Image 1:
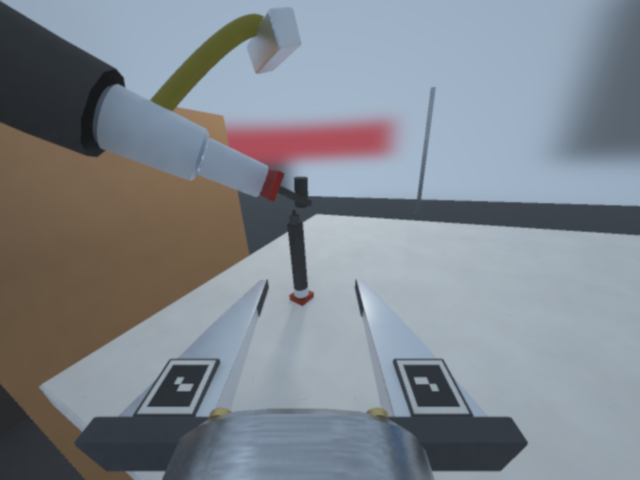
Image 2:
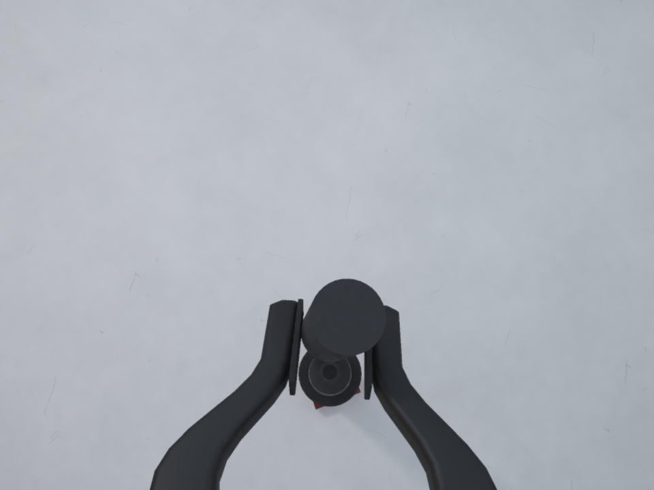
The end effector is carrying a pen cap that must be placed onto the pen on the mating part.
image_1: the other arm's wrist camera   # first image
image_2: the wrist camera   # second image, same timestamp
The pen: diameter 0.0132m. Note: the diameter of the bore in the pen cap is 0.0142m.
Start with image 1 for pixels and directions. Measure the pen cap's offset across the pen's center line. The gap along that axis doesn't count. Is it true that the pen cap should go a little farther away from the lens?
No

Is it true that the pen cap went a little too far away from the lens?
Yes

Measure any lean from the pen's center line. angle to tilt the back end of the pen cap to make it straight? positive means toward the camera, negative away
-6°

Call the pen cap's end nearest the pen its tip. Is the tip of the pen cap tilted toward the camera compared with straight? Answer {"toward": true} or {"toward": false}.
{"toward": false}

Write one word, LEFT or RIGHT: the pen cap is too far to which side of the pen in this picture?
RIGHT

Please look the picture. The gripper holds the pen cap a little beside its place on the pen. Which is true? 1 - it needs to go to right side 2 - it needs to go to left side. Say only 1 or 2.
2

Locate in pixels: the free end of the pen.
(293, 210)

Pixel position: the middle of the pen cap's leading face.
(301, 205)

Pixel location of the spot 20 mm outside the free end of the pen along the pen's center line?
(292, 193)

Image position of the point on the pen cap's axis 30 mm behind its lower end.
(300, 180)

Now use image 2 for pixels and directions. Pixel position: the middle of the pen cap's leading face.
(329, 331)

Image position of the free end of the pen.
(329, 372)

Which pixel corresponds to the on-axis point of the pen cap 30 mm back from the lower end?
(346, 317)

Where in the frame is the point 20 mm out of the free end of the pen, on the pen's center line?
(329, 370)

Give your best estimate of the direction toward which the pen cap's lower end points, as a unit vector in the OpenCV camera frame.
[-0.11, 0.27, 0.96]

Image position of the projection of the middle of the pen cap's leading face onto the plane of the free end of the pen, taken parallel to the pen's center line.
(329, 333)

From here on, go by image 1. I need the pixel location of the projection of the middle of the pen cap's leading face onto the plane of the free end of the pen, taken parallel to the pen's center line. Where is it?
(301, 209)
